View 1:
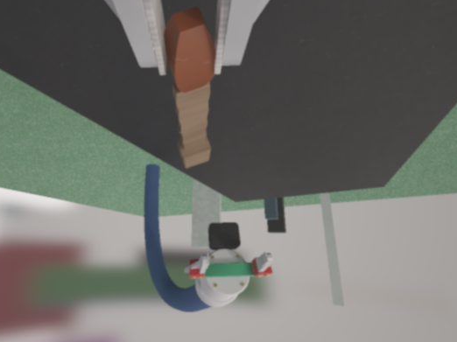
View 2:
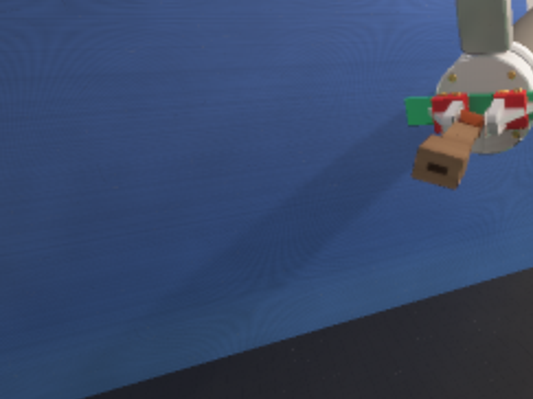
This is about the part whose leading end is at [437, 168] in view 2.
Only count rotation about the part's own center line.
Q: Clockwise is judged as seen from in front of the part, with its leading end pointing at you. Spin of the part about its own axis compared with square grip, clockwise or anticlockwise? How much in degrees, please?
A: 20° clockwise
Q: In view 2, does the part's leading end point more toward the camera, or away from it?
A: toward
